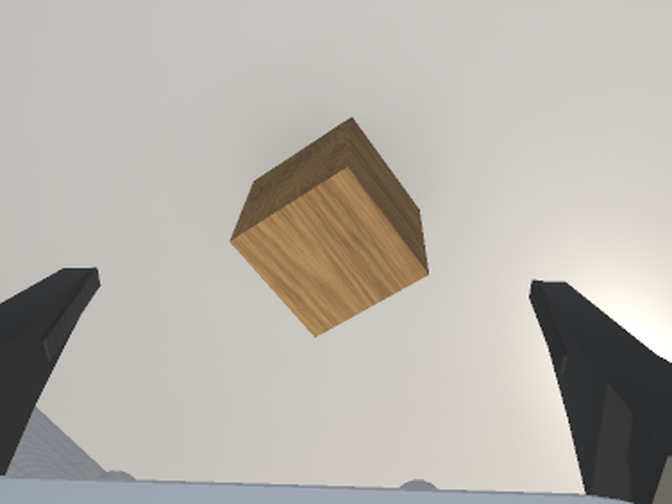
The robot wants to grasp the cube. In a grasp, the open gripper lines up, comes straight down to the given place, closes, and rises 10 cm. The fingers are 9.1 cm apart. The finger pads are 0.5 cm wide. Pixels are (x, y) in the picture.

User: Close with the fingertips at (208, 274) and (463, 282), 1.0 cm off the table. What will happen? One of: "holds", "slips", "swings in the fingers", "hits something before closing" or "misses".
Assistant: slips
